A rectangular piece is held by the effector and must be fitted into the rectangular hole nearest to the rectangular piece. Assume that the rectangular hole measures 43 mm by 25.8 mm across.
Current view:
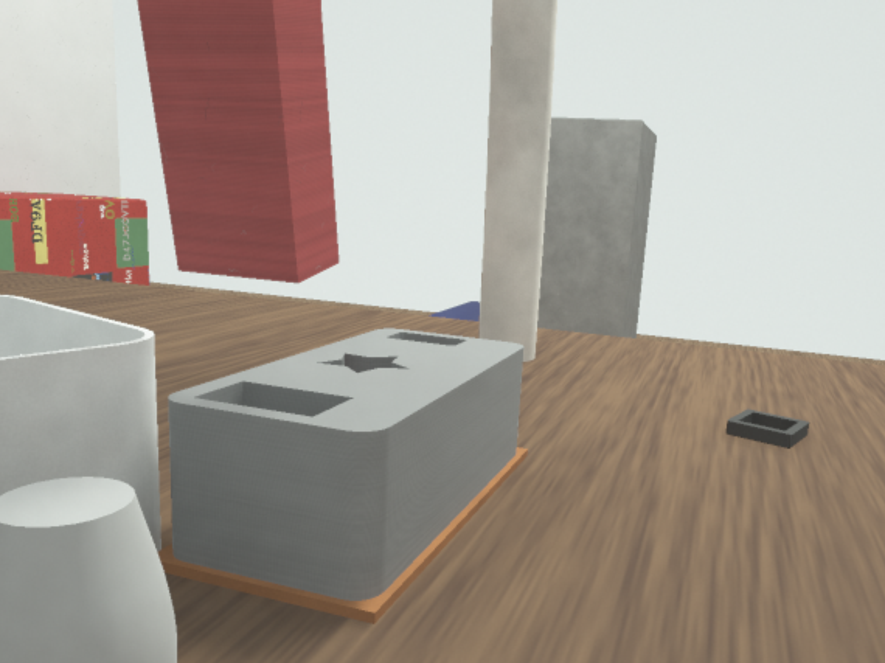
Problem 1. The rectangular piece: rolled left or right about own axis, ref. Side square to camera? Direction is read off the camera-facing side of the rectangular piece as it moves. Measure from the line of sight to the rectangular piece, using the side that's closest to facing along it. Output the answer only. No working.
left
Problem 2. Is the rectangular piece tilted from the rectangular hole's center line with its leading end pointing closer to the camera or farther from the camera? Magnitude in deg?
9° farther
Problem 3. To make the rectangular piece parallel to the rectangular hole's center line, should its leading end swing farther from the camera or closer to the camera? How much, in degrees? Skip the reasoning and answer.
9° closer
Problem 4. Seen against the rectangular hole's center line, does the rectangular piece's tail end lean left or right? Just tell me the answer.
left
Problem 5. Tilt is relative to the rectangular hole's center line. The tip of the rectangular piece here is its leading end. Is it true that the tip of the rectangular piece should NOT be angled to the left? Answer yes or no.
no
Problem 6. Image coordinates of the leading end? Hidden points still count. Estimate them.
[260, 266]
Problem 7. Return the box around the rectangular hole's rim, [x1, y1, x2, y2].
[192, 381, 353, 417]
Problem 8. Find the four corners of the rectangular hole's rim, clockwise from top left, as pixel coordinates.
[192, 397], [242, 381], [353, 397], [312, 417]
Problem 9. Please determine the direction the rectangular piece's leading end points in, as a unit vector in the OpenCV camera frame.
[-0.01, 0.92, 0.38]
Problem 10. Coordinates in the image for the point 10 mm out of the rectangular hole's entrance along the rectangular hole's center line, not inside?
[275, 367]
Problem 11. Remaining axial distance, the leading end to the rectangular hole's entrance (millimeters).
41.8 mm
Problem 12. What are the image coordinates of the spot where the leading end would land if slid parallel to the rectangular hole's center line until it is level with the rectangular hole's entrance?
[260, 396]
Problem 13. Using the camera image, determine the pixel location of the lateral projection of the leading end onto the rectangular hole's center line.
[275, 267]
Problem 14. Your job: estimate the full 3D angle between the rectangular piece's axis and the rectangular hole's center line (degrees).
10
